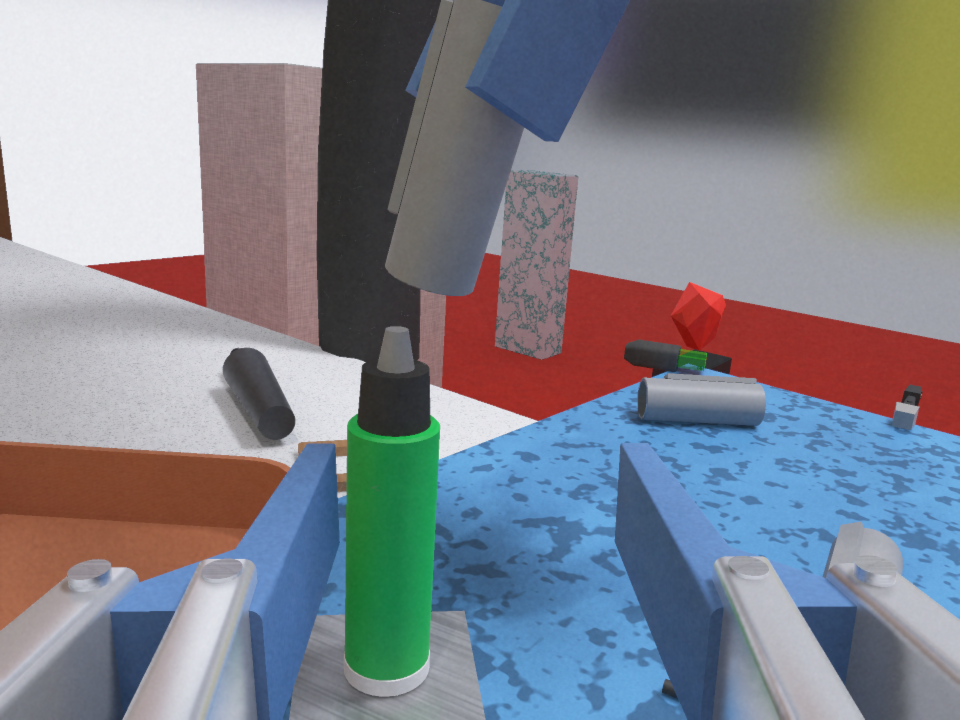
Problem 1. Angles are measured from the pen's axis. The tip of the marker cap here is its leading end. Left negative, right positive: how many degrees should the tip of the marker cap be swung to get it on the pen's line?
13°

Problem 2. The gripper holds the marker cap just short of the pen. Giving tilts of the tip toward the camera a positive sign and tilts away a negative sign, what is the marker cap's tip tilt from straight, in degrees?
-6°

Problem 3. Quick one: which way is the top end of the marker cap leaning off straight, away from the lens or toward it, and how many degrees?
Toward the lens, 6°

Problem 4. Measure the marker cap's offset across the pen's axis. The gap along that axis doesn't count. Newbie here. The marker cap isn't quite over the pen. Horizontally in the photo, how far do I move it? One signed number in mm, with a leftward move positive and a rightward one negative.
+6.4 mm

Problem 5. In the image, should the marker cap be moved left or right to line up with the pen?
Left

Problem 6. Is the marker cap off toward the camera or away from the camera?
away from the camera

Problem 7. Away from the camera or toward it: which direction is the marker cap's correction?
Toward the camera.
